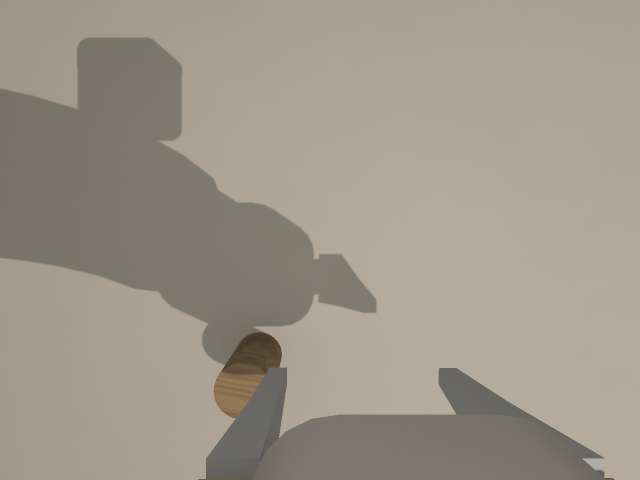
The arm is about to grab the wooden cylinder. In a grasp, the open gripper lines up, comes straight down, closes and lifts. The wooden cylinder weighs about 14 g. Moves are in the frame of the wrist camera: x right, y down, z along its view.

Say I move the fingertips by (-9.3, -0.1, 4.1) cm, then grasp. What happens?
A finger hits the wooden cylinder on the way in.

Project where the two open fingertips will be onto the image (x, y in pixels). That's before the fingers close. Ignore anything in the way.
(118, 342) and (235, 342)

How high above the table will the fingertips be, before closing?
1.8 cm

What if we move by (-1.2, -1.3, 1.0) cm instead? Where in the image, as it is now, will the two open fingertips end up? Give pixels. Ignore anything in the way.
(262, 336) and (403, 336)

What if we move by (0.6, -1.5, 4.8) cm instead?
(307, 312) and (418, 313)

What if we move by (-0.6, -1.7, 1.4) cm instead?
(275, 324) and (413, 324)

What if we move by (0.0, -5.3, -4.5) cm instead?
(270, 250) and (498, 251)
